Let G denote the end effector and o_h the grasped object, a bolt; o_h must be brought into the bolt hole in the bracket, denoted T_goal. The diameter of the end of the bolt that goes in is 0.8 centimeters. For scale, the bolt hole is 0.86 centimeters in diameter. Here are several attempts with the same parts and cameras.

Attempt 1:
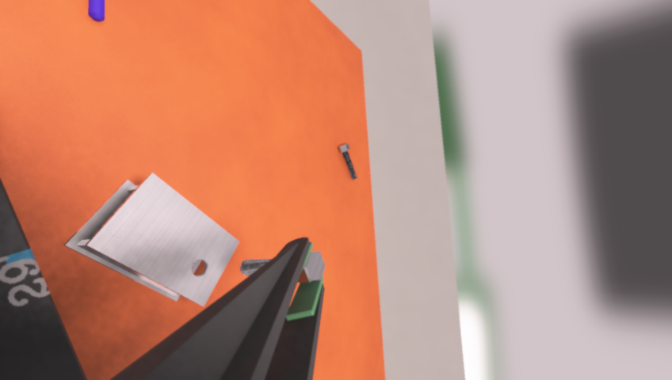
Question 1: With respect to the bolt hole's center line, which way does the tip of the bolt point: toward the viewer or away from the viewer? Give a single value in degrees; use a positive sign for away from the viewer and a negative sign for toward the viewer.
2
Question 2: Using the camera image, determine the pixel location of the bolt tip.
(246, 267)
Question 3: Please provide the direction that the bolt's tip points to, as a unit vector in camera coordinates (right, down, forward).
[-0.81, 0.16, 0.56]

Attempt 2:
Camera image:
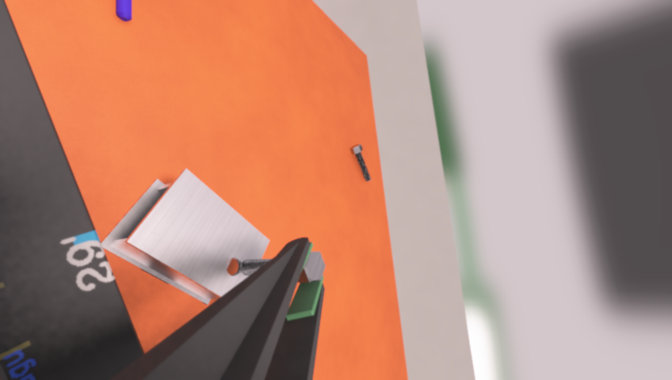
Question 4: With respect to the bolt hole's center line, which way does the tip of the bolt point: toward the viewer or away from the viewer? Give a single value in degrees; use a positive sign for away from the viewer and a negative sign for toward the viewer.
2
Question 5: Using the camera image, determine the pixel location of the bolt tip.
(246, 267)
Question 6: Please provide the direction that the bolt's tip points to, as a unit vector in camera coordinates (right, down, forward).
[-0.81, 0.16, 0.56]

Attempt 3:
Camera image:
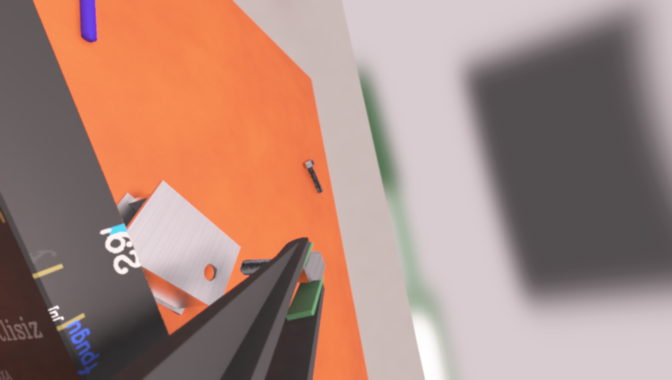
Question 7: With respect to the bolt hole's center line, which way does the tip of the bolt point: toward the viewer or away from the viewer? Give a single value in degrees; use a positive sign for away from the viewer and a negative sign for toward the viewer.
13
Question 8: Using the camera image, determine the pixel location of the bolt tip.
(246, 267)
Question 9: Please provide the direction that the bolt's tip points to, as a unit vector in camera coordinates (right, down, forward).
[-0.81, 0.16, 0.56]

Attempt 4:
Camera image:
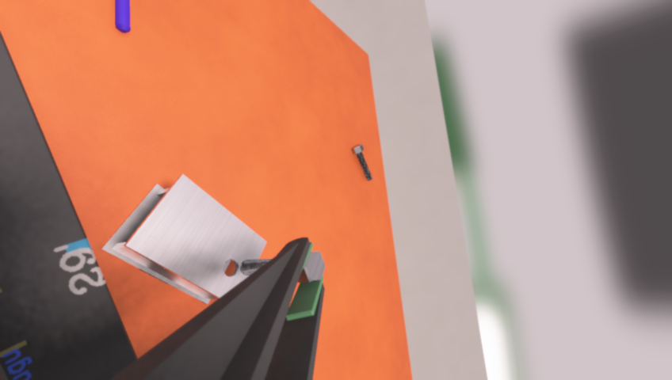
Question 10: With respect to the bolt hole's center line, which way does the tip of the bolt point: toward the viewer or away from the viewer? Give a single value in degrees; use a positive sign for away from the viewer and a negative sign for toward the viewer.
0
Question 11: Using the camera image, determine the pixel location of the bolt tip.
(246, 267)
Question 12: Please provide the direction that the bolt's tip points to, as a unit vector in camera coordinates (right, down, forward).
[-0.81, 0.16, 0.56]

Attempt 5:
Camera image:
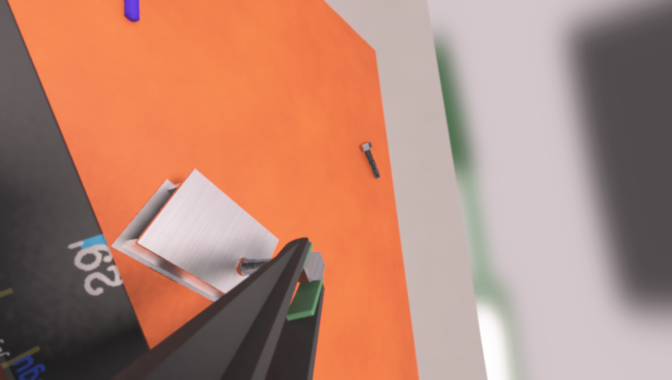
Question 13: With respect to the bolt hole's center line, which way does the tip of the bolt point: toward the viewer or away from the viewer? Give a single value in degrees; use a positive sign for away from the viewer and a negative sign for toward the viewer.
0
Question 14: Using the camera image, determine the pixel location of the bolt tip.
(246, 267)
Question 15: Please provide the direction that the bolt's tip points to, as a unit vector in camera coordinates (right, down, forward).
[-0.81, 0.15, 0.56]
